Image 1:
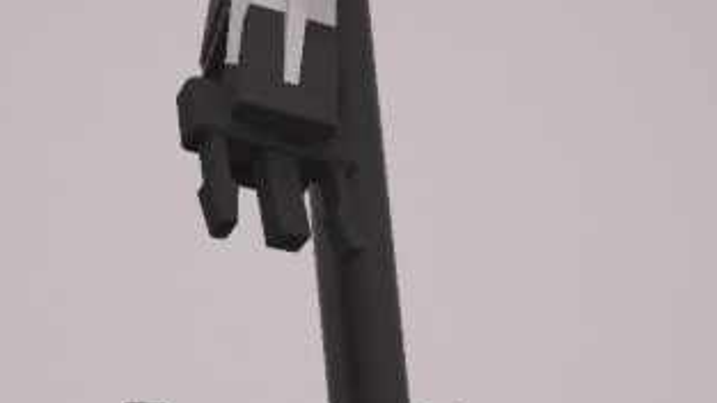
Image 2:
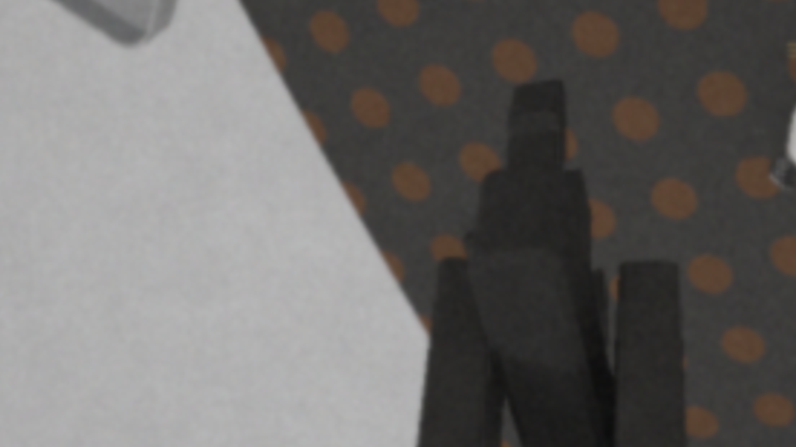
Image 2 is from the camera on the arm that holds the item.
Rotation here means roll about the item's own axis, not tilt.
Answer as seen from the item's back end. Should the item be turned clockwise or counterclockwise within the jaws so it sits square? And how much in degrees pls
Clockwise, 11 deg

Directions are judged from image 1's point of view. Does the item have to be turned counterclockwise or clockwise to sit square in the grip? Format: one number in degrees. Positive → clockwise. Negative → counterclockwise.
-11

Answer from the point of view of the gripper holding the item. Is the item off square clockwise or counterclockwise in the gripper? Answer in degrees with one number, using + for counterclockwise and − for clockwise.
11
